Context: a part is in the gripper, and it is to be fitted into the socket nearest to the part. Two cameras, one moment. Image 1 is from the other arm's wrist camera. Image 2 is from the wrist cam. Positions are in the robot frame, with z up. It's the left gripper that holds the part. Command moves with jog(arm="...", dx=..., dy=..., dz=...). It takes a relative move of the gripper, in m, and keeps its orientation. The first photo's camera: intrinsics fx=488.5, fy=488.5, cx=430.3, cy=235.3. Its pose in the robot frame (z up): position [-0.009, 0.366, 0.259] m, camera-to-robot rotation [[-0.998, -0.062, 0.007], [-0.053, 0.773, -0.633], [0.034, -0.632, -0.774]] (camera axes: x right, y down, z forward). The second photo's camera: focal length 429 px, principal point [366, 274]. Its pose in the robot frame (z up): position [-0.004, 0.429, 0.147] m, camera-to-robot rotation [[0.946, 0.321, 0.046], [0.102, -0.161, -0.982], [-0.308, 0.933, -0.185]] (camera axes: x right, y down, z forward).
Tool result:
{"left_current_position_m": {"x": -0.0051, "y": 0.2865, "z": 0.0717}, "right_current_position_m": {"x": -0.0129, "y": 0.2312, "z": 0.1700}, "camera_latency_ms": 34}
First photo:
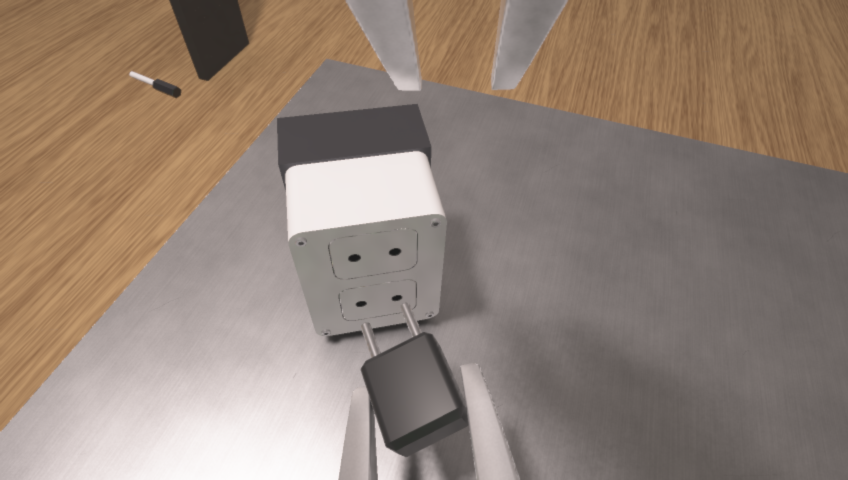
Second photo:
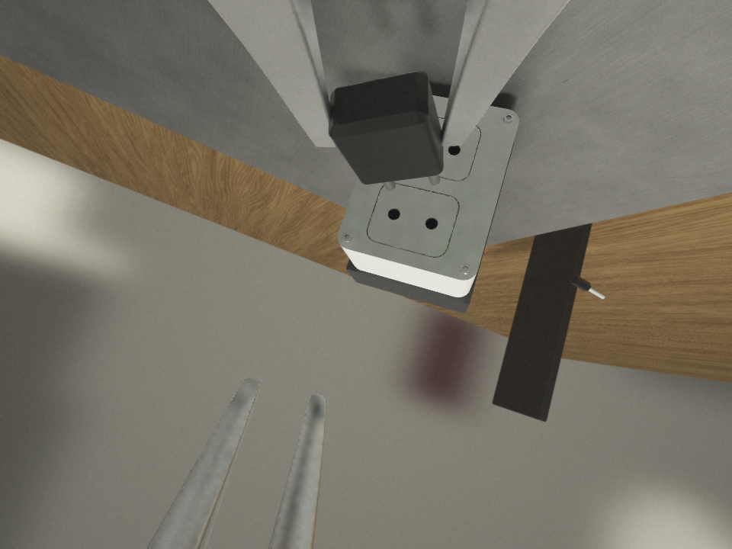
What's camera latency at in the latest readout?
34 ms
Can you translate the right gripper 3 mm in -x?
jog(arm="right", dx=-0.0030, dy=0.0000, dz=0.0000)
